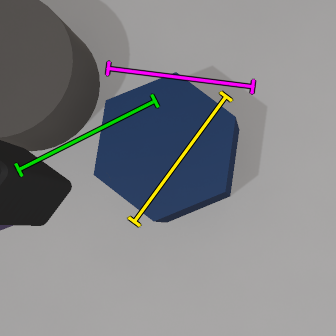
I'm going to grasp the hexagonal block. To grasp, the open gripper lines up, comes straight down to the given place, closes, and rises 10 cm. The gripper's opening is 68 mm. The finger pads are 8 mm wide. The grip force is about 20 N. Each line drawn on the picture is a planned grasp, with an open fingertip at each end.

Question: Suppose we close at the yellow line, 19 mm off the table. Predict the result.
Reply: It's held firmly, and lifts cleanly.
